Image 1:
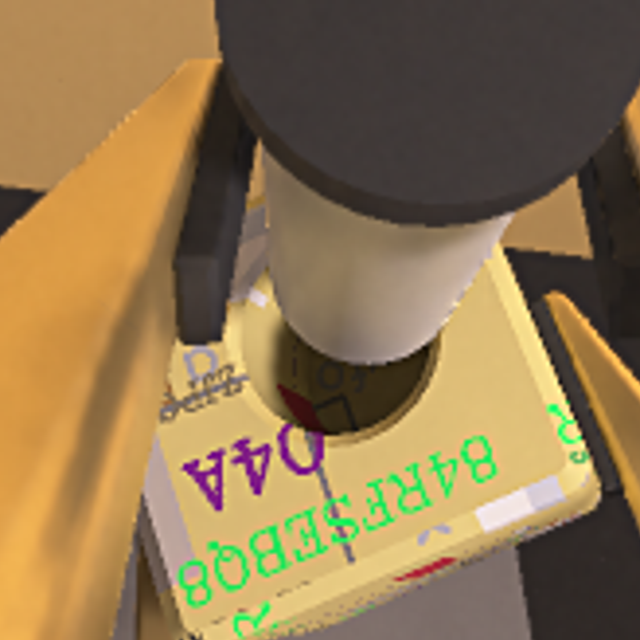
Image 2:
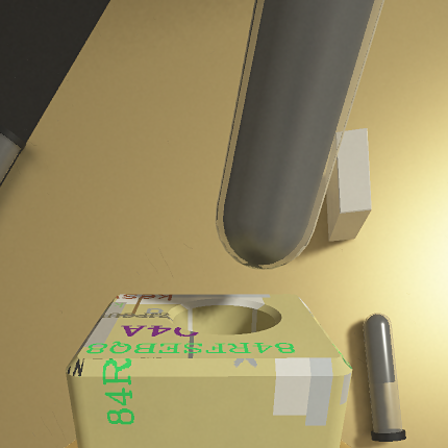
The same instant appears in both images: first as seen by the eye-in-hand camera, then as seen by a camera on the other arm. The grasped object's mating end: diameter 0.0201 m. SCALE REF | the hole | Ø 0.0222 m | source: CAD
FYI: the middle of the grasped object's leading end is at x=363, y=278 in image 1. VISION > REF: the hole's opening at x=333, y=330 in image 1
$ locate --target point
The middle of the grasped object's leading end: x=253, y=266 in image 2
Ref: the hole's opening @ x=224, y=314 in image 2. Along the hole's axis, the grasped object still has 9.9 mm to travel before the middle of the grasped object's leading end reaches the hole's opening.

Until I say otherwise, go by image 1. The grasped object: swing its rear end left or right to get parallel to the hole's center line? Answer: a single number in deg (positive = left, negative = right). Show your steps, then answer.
Tip at x=363, y=278
50 mm back along its center line: x=389, y=171
If it were straight, that would be at x=265, y=175
The difference has a component of 122.7 px right
At about 12.43 px/mm, that's 122.7 / 12.43 = 9.9 mm
Its rear end leans asin(9.9 / 50) = 11° that way, so its tip points left
Answer: 11
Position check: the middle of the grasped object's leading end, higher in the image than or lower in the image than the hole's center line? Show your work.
Tip at x=363, y=278, hole at x=333, y=330
Gap along the axis ≈ 9.9 mm
Pushed straight in, it lands at x=376, y=292
Its miss has a component of 37.2 px up in the image
Scale that way ≈ 9.08 px/mm
Offset = 37.2 / 9.08 = 4.1 mm
Answer: Higher
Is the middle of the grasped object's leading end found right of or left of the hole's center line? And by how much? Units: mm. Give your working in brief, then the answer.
Tip at x=363, y=278, hole at x=333, y=330
Gap along the axis ≈ 9.9 mm
Pushed straight in, it lands at x=376, y=292
Its miss has a component of 42.8 px right
Scale that way ≈ 8.71 px/mm
Offset = 42.8 / 8.71 = 4.9 mm
Answer: Right, 4.9 mm
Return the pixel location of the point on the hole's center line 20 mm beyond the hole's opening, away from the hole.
x=299, y=304
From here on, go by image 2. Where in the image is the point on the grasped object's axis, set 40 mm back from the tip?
x=311, y=28
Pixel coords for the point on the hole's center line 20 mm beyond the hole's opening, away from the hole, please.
x=225, y=216
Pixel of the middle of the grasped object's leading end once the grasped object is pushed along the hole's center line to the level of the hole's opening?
x=251, y=311
